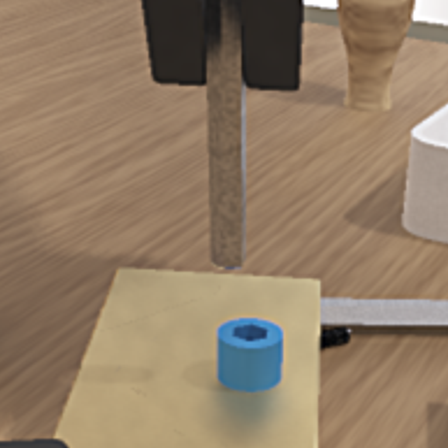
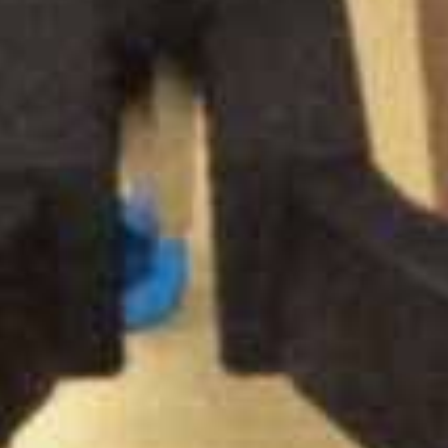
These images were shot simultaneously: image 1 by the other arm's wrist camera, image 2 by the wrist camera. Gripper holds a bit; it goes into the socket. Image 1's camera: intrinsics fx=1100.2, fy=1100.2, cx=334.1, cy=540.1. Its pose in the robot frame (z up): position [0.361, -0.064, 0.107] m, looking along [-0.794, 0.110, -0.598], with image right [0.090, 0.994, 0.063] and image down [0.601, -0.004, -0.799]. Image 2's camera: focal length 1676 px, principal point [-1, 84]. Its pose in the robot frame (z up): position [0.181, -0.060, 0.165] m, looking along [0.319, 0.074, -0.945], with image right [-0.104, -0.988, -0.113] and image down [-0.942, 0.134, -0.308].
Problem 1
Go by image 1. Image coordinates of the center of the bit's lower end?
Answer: [228, 263]
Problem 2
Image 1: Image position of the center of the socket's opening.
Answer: [250, 332]
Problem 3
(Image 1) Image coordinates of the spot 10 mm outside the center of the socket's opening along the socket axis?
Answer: [251, 269]
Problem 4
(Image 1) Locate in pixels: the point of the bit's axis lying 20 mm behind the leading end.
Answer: [226, 120]
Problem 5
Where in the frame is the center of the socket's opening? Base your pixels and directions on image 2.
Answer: [126, 257]
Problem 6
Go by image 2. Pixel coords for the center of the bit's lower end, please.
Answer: [163, 211]
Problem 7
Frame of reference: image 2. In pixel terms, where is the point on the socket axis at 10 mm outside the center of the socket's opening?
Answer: [120, 229]
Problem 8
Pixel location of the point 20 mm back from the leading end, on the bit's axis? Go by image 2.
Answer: [161, 131]
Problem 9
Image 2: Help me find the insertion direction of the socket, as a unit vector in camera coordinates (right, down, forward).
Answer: [0.11, 0.31, 0.94]
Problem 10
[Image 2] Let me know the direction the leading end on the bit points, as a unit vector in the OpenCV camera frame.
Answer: [0.10, 0.32, 0.94]
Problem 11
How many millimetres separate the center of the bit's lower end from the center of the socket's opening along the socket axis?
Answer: 11.1 mm
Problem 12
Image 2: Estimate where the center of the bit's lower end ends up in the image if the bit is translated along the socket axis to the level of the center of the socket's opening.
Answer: [166, 244]
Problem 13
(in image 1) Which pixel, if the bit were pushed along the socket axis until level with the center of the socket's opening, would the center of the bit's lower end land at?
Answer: [227, 334]
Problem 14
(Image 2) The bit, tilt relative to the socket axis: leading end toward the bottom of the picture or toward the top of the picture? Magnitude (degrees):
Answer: 1 deg down
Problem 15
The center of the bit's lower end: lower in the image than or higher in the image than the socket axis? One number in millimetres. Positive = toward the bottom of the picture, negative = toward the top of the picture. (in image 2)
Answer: -1.0
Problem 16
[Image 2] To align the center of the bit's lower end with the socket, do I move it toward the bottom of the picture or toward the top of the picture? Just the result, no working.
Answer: down
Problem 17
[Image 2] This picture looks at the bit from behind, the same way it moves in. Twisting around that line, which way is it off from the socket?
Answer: Clockwise.
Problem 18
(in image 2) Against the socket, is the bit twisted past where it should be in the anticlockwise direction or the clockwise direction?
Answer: clockwise
